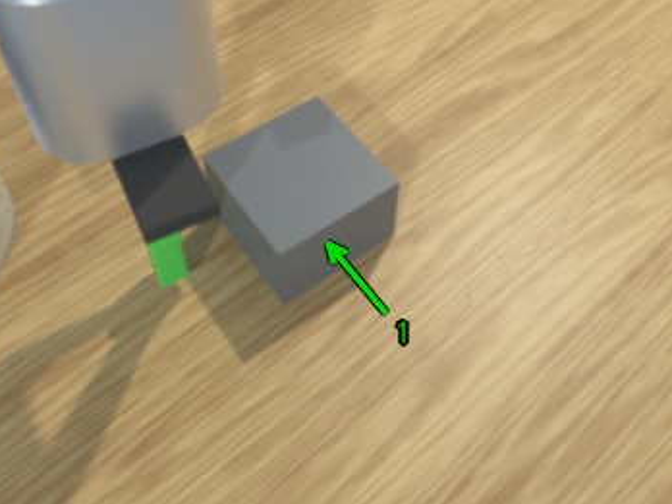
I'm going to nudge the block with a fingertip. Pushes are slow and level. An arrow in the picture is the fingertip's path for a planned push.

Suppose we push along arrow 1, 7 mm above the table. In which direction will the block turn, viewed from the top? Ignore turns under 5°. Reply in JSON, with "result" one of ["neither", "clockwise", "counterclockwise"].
{"result": "neither"}
